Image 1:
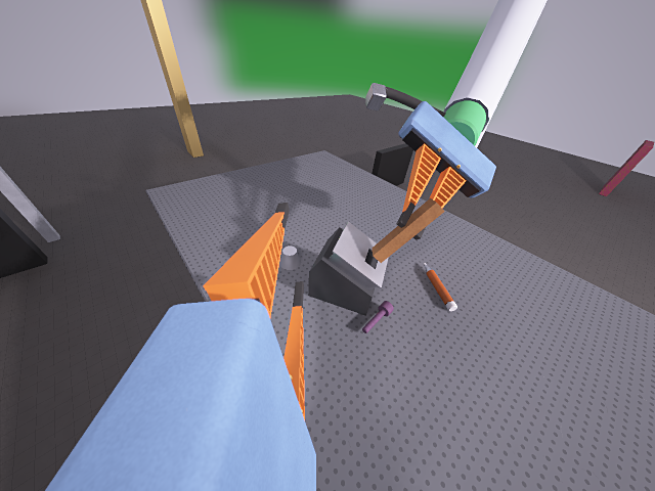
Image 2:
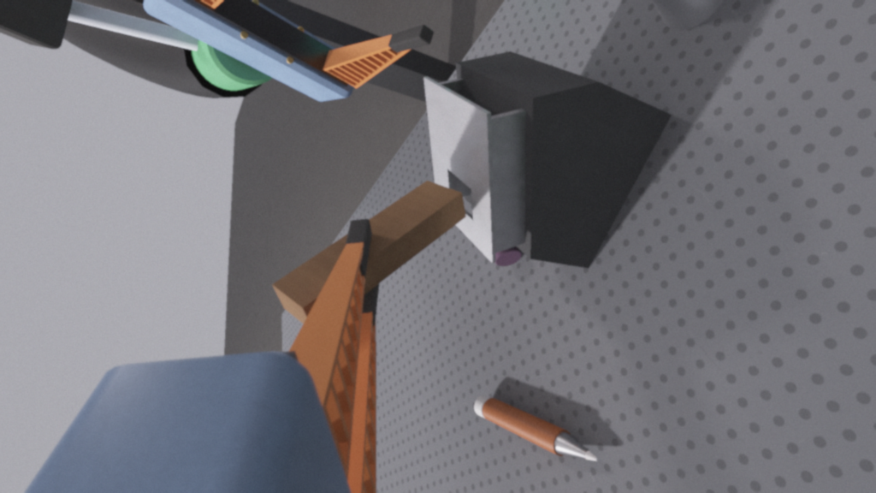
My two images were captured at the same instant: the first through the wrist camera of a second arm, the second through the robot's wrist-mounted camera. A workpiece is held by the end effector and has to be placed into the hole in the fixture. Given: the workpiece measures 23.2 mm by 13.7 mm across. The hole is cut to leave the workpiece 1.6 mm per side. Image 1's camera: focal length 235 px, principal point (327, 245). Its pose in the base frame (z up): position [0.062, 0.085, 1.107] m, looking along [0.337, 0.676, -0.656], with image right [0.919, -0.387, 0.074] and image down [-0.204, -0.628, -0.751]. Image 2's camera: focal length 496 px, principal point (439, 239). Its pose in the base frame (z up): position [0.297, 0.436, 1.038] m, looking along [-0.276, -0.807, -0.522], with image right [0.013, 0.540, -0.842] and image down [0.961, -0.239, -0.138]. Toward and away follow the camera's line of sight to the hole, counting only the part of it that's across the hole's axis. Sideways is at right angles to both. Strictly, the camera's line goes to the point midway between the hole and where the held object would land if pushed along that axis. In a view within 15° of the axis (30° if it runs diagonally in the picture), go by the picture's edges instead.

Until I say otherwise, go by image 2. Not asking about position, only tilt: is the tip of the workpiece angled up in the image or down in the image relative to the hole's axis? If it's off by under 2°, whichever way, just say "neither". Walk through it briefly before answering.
Tip at (446, 198)
50 mm back along its center line: (367, 254)
If it were straight, that would be at (346, 227)
The difference has a component of 30.9 px down in the image
At about 2.26 px/mm, that's 30.9 / 2.26 = 13.7 mm
Its back end leans asin(13.7 / 50) = 16° that way, so its tip points up in the image
Final answer: up
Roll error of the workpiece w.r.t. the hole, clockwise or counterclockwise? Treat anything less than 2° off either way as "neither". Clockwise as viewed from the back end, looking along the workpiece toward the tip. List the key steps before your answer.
Across its tip, its midline runs from (444, 186) to (448, 209)
Matched to the hole, that would run from (444, 186) to (448, 209)
So it's rolled about 0°
Final answer: neither
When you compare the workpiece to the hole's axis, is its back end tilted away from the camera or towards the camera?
towards
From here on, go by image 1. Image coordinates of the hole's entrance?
(372, 258)
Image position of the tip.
(376, 255)
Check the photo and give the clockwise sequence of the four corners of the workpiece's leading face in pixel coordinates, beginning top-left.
(371, 248), (379, 255), (380, 263), (372, 255)
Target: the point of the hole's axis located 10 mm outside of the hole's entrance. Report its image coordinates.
(377, 254)
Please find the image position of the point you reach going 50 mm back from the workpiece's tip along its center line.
(408, 228)
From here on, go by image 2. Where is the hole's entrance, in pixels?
(460, 194)
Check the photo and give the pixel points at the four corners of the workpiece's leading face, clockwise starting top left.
(427, 180), (461, 192), (466, 216), (432, 203)
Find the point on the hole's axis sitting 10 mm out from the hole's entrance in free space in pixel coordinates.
(441, 199)
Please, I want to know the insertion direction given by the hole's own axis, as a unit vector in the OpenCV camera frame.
[0.91, -0.29, 0.29]
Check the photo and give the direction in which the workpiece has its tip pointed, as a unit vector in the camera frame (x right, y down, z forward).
[0.69, -0.53, 0.50]
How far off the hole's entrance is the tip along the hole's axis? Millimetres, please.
7.4 mm
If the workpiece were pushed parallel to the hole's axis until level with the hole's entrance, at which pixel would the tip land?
(460, 194)
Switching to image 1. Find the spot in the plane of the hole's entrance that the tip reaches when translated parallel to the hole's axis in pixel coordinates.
(372, 258)
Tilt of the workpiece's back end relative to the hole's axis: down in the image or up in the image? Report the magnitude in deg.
up, 2°
